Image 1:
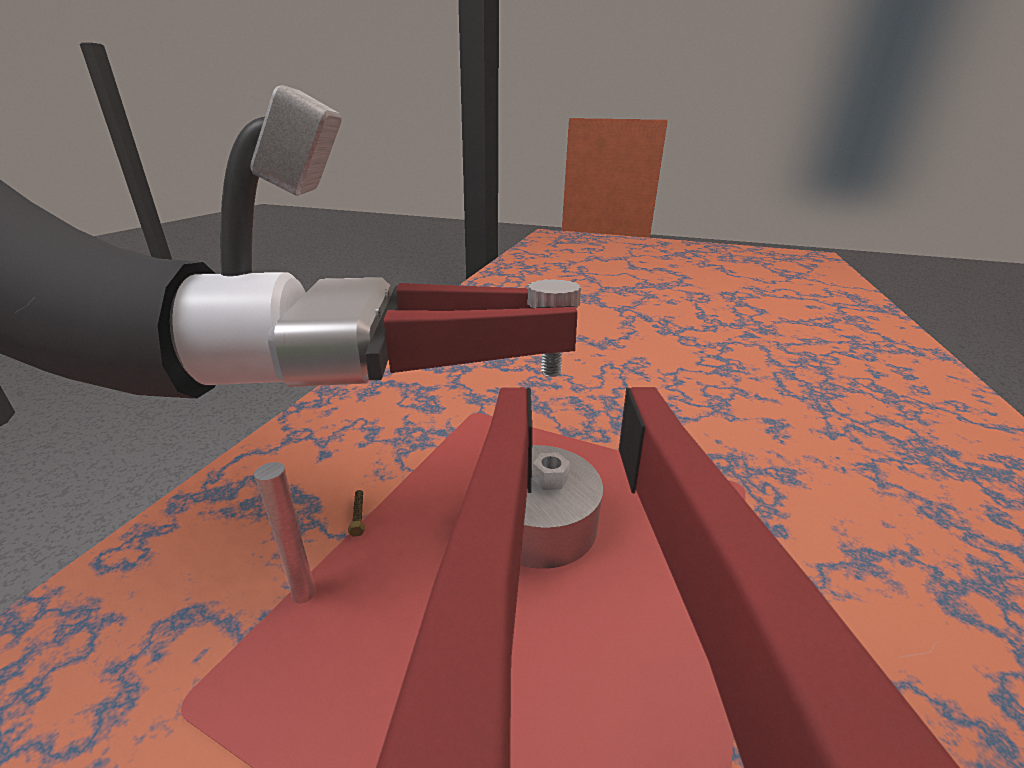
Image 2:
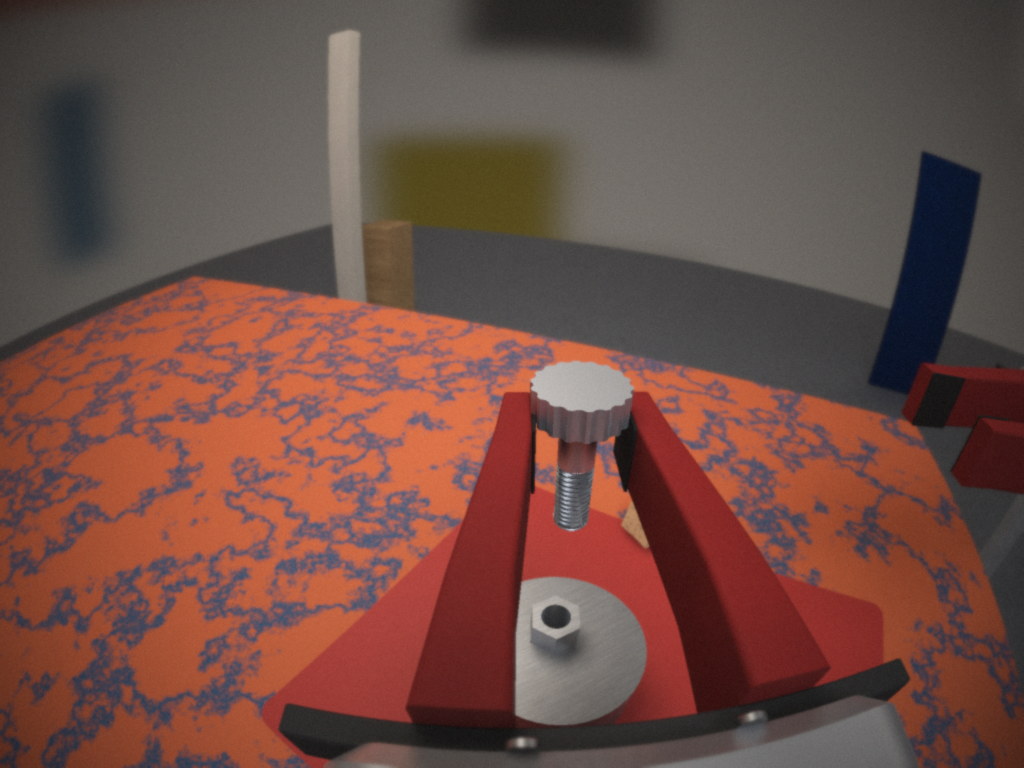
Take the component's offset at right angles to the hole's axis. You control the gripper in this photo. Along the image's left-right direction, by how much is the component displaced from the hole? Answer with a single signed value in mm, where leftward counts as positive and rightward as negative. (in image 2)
+0.8 mm
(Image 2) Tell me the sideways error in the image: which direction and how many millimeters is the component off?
Left, 0.8 mm
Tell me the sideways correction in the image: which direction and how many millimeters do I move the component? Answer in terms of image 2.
Right, 0.8 mm
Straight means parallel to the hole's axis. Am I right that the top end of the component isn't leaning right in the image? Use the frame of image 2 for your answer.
Yes
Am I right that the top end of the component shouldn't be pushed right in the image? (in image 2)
No
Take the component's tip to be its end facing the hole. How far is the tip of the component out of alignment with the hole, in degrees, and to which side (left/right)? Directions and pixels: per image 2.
2 degrees, right
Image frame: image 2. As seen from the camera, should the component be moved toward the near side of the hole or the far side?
far
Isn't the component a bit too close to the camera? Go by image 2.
Yes
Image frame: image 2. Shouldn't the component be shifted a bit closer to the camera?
No
